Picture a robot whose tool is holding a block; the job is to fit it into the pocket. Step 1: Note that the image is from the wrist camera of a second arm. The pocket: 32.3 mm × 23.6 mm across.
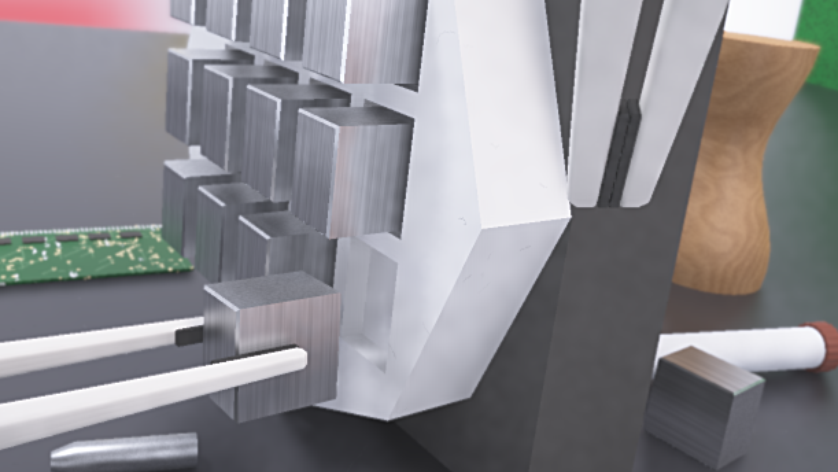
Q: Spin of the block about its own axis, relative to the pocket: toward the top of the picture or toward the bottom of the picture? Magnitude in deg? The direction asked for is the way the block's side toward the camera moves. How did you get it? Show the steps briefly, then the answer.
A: Across its leading end, its midline runs from (319, 381) to (323, 283)
Matched to the pocket, that would run from (316, 379) to (325, 285)
So it's rolled about 5° toward the top of the picture
Final answer: 5 degrees up

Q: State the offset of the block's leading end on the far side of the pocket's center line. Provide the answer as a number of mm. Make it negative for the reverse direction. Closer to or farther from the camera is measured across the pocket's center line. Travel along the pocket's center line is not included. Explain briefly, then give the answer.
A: Leading end at (321, 333), pocket at (367, 302)
Gap along the axis ≈ 17.6 mm
Pushed straight in, it lands at (377, 322)
Its miss has a component of 5.9 px to the near side
Scale that way ≈ 1.93 px/mm
Offset = 5.9 / 1.93 = 3.1 mm
Final answer: -3.1
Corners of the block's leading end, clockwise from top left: (305, 273), (341, 293), (337, 394), (302, 368)
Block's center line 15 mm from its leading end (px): (269, 343)
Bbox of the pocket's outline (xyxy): [340, 233, 398, 373]
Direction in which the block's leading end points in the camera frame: [0.80, -0.07, 0.60]
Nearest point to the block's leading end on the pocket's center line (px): (312, 312)
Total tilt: 0 degrees
